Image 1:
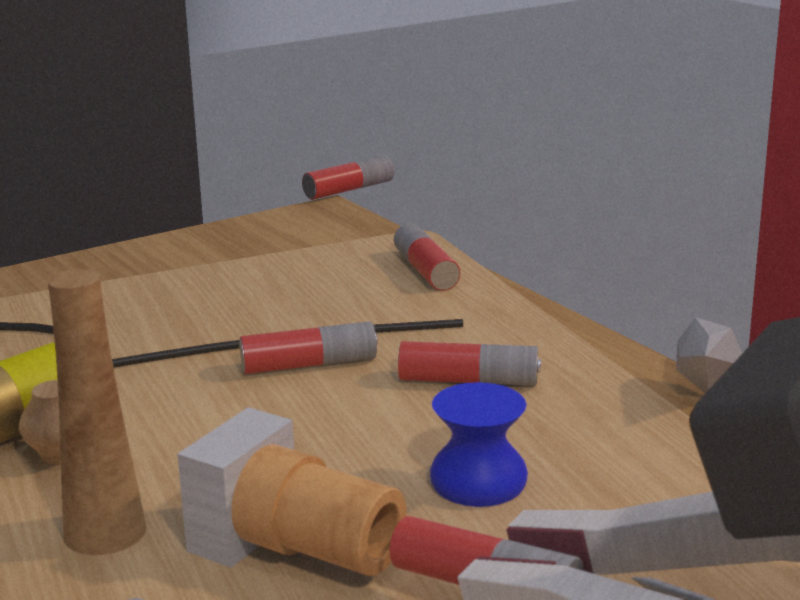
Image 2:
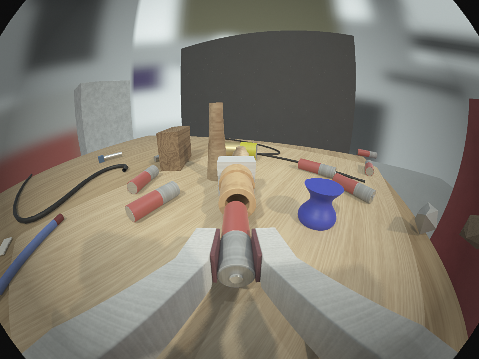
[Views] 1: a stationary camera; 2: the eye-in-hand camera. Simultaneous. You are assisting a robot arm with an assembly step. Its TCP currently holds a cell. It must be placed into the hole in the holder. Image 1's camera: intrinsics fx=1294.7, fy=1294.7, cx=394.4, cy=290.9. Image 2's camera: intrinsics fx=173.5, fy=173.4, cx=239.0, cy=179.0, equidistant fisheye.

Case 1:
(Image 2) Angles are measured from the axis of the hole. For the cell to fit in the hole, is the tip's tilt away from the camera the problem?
Yes
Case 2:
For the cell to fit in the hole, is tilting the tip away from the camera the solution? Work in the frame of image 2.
No
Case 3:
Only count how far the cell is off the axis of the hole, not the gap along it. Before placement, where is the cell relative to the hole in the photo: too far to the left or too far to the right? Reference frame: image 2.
It's too far to the left.
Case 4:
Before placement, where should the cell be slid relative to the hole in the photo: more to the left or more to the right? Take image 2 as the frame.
It should be slid more to the right.
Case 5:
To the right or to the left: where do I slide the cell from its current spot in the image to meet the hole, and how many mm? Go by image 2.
To the right, 1.1 mm
